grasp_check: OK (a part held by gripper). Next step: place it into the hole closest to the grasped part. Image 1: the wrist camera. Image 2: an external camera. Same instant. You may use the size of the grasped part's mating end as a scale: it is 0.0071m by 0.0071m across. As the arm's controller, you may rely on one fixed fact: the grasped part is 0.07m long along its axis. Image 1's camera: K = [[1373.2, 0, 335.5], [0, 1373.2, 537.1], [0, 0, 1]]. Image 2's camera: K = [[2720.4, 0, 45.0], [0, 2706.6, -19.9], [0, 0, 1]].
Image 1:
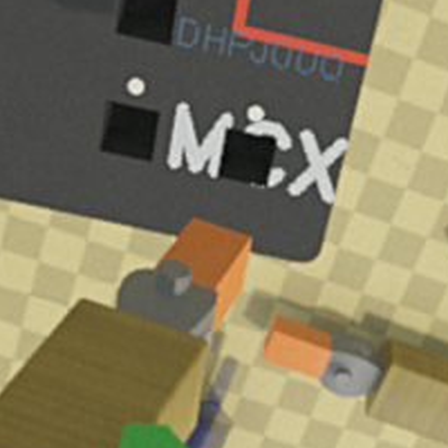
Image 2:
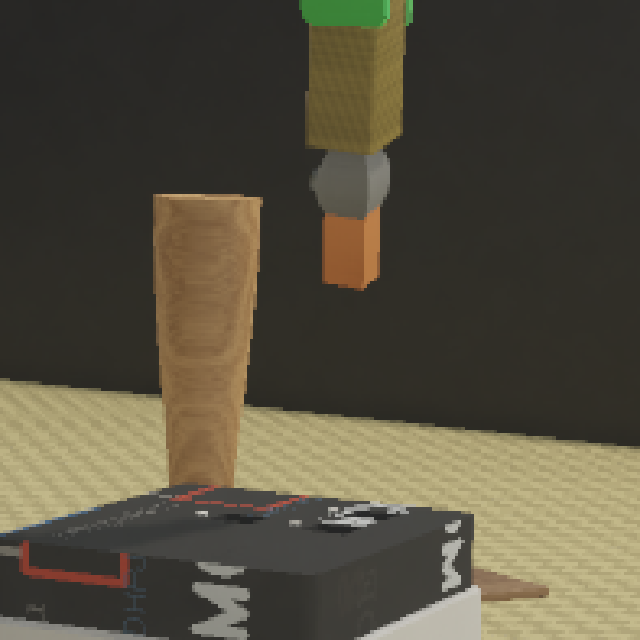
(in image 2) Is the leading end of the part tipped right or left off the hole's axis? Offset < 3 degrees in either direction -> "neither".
neither
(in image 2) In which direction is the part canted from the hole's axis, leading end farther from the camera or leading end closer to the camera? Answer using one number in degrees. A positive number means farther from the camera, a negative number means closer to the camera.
+16
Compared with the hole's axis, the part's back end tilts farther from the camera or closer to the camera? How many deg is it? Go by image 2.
16 degrees closer
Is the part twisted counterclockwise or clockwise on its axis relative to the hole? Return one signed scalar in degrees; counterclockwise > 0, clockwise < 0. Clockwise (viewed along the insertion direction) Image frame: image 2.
+1
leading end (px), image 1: [219, 252]
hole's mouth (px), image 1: [246, 157]
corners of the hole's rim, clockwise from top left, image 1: [225, 126], [278, 138], [267, 188], [215, 176]
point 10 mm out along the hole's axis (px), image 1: [243, 186]
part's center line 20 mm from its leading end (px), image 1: [154, 341]
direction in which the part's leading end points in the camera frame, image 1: [0.28, -0.62, 0.74]
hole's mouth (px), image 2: [370, 515]
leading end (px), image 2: [350, 279]
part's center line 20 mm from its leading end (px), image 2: [353, 166]
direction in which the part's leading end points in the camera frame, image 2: [0.00, 0.97, 0.25]
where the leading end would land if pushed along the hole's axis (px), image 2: [346, 514]
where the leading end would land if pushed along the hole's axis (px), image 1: [238, 130]
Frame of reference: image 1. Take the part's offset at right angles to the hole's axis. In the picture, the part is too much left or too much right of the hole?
Too much left
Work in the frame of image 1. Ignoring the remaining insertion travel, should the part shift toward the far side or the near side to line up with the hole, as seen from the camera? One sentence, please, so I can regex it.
It should shift toward the far side.
